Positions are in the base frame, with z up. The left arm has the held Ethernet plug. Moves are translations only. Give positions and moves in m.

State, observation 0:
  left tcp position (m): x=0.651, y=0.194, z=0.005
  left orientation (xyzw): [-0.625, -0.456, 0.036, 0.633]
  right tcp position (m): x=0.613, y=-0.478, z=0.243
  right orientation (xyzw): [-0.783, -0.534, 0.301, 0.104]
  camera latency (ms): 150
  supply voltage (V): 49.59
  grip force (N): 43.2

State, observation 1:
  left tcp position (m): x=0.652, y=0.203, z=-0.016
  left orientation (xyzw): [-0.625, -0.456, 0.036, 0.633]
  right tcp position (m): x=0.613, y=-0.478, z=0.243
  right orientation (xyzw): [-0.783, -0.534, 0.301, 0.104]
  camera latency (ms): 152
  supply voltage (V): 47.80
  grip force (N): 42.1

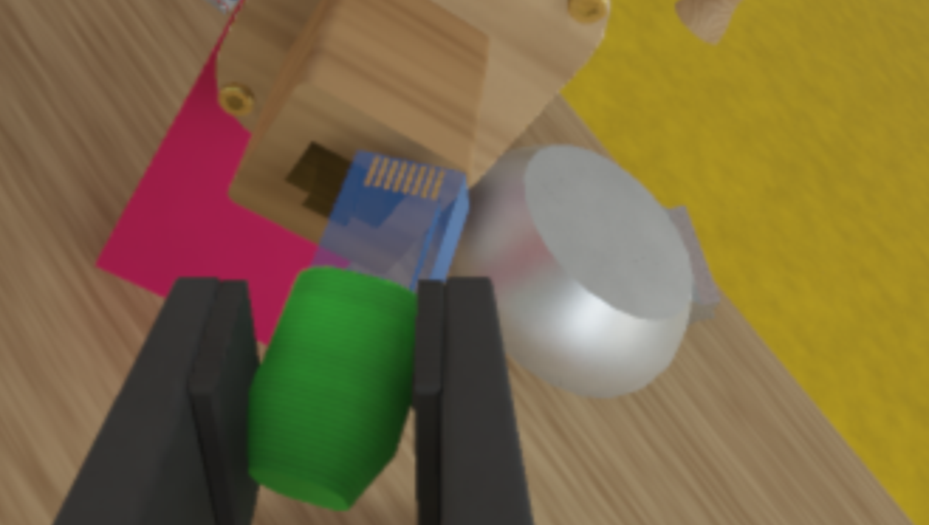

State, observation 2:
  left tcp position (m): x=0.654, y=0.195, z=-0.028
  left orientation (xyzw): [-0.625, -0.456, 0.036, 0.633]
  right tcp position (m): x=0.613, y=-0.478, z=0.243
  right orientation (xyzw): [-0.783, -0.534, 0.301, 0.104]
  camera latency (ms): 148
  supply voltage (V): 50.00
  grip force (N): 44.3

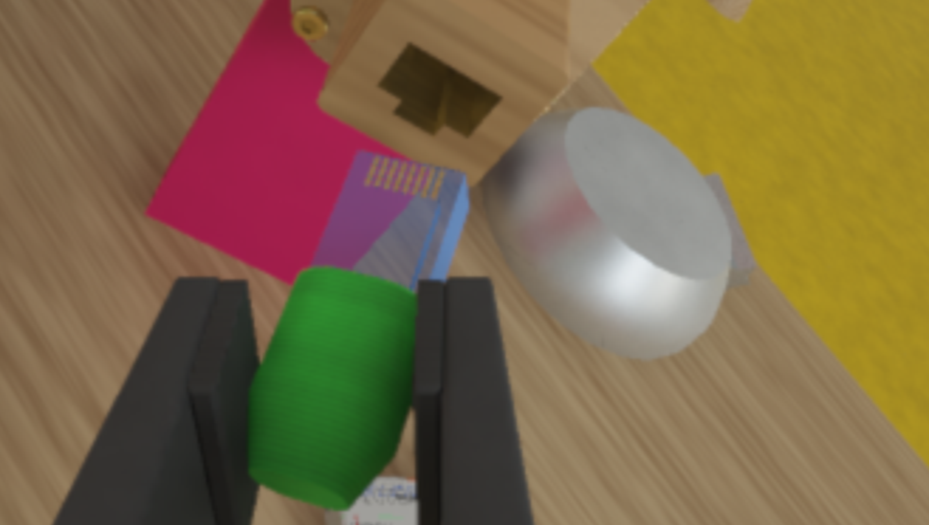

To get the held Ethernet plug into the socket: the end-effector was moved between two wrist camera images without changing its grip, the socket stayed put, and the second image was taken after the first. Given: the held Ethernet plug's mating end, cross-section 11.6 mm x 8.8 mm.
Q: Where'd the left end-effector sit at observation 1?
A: x=0.652, y=0.203, z=-0.016
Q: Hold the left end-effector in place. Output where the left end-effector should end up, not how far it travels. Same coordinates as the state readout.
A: x=0.654, y=0.195, z=-0.028
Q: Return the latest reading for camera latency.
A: 148 ms
